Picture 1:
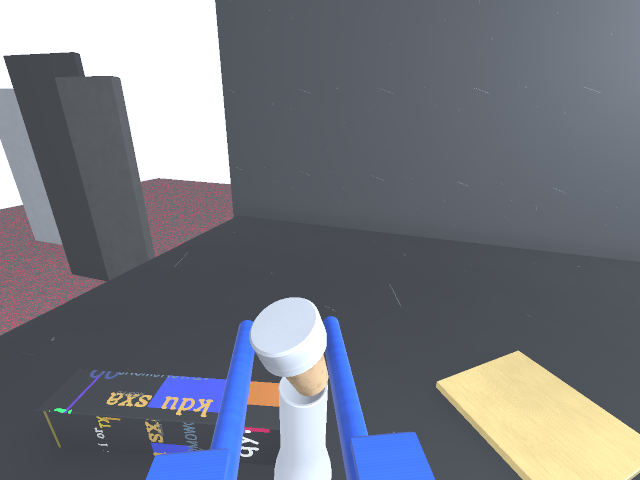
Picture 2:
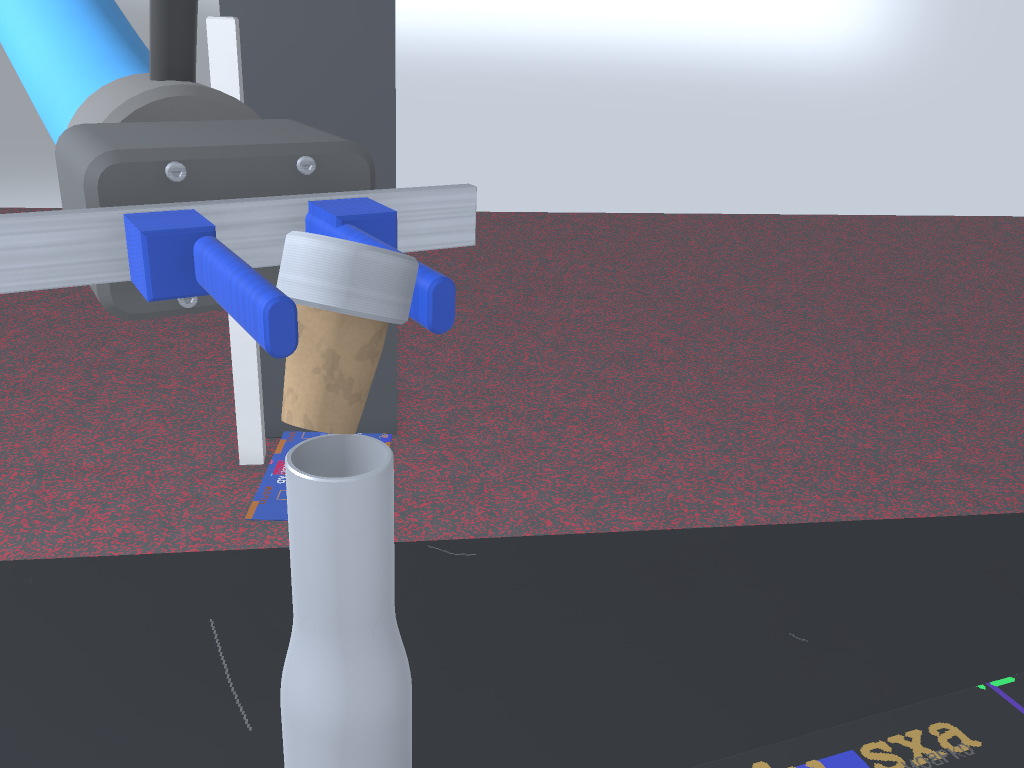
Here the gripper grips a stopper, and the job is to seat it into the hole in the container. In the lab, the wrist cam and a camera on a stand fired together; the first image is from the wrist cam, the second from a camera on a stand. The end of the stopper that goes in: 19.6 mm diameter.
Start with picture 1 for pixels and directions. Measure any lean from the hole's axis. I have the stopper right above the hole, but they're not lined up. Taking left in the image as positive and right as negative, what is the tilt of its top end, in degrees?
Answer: 16.8°
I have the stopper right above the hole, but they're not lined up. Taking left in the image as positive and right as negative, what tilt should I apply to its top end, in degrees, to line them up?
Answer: -16.8°
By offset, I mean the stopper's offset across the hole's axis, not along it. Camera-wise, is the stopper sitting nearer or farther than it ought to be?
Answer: nearer
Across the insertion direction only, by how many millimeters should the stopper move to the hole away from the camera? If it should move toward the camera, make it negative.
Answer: +2.3 mm
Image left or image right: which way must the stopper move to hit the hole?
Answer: Image left
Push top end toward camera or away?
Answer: away
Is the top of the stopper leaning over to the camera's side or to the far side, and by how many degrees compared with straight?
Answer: To the camera's side, 12.3 degrees.
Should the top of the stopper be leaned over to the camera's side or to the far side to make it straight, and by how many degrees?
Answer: To the far side, 12.3 degrees.
